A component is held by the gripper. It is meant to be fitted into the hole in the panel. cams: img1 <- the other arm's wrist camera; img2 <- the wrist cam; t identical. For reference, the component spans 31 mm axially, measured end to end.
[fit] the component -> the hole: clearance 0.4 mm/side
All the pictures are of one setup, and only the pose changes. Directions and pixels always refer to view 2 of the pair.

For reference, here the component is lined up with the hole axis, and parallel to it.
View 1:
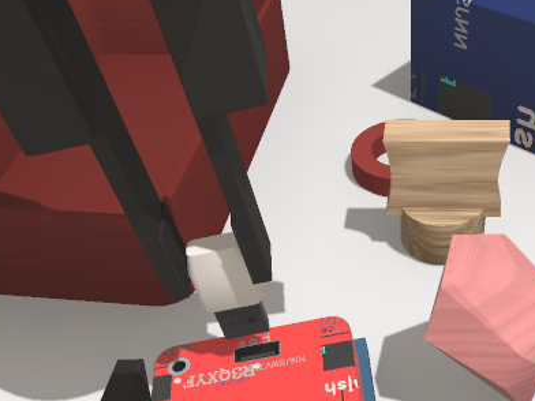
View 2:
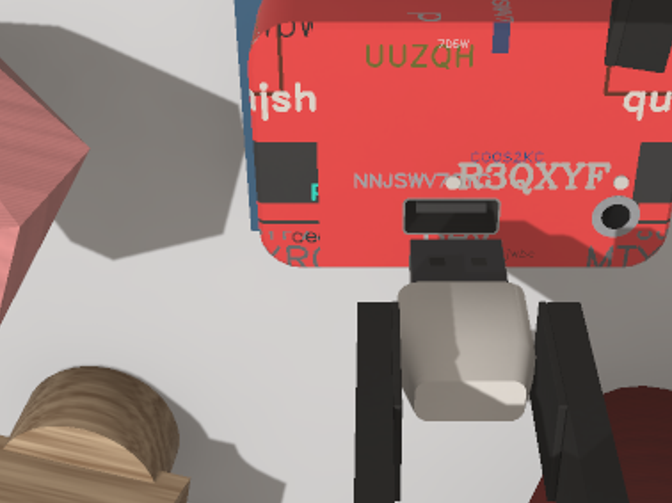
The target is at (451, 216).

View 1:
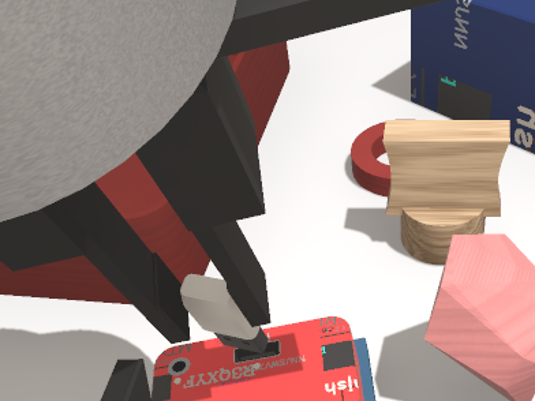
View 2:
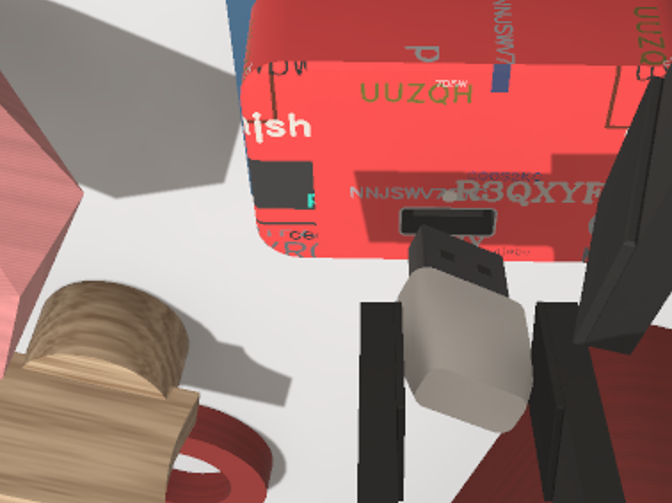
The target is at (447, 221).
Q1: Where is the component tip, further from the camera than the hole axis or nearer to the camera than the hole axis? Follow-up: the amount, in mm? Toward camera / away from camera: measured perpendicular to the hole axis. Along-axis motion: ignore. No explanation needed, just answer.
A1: nearer, 3.4 mm
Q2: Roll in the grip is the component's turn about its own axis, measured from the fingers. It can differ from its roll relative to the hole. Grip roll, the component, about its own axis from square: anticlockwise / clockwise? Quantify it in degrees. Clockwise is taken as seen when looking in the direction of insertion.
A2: clockwise, 25 degrees
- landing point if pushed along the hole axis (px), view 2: (454, 205)
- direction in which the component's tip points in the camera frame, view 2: [0.00, -0.61, 0.79]

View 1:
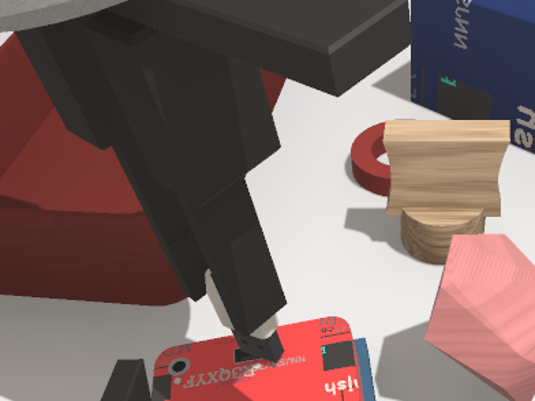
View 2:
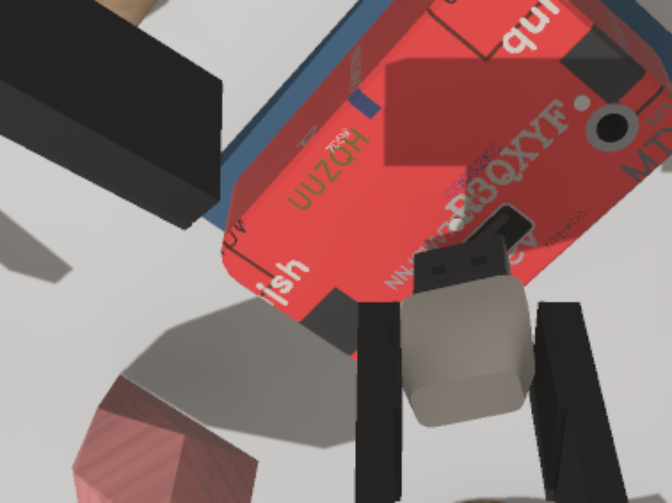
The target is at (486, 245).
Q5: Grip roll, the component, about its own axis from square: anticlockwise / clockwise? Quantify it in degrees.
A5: anticlockwise, 16 degrees
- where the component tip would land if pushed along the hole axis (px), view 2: (460, 246)
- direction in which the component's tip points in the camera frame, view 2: [0.04, -0.58, 0.81]

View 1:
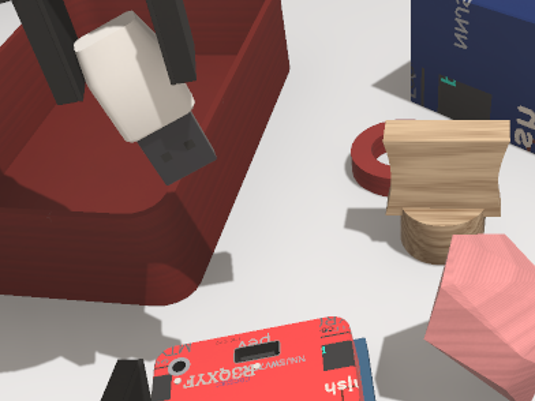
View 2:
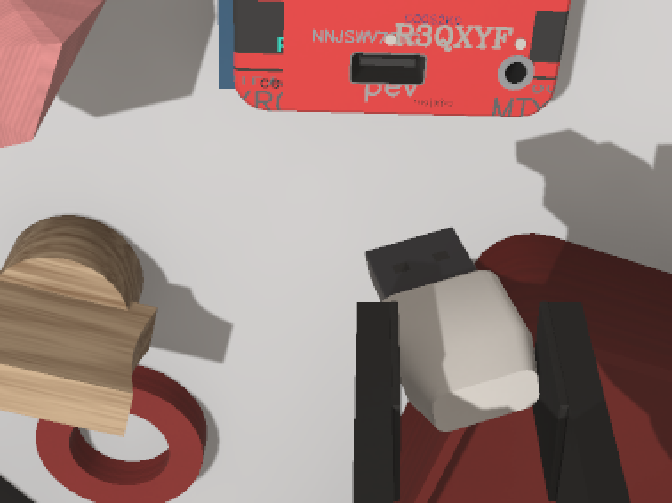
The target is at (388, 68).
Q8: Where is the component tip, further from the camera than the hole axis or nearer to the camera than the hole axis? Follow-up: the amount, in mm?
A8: nearer, 3.0 mm
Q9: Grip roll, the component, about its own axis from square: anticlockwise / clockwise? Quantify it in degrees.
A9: anticlockwise, 9 degrees
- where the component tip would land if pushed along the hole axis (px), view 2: (372, 55)
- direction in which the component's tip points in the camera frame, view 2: [-0.25, -0.61, 0.75]

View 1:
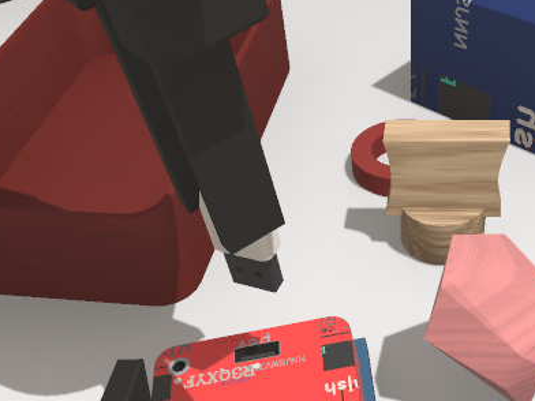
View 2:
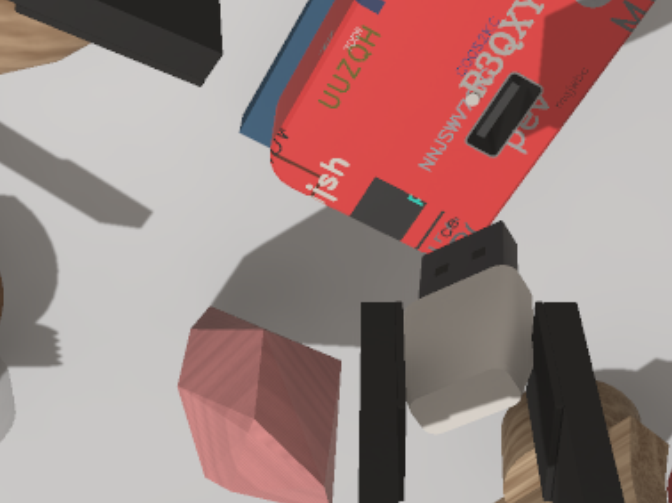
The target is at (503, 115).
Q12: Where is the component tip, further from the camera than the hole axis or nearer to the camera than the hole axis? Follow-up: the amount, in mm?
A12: further, 4.2 mm
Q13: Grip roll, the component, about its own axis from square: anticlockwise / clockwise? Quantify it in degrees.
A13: anticlockwise, 31 degrees
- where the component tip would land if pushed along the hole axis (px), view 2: (457, 149)
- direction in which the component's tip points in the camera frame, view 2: [0.08, -0.62, 0.78]
